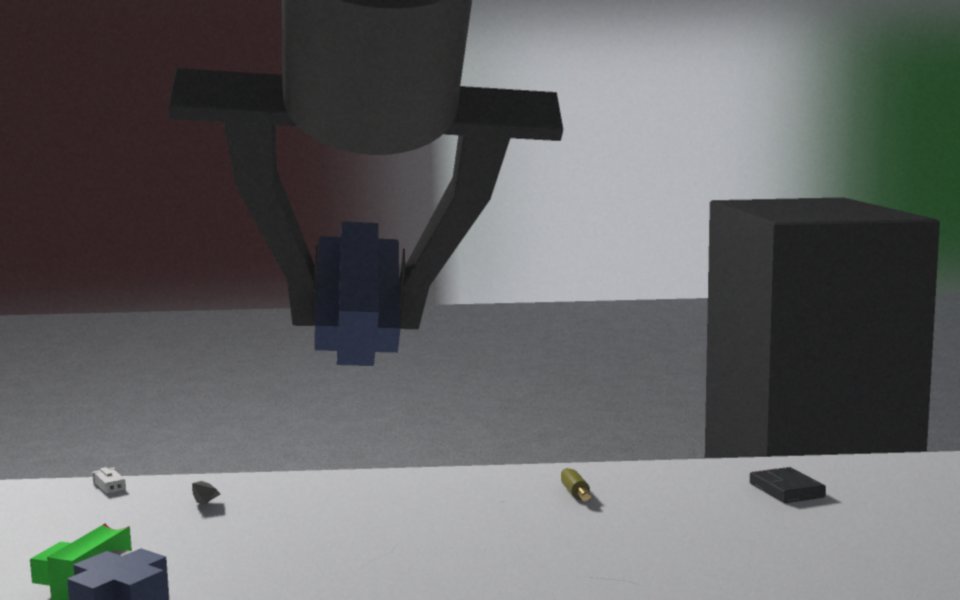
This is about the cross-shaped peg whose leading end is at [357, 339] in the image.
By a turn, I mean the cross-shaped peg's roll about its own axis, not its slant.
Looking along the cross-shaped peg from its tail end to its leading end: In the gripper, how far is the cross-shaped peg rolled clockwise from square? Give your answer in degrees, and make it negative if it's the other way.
0
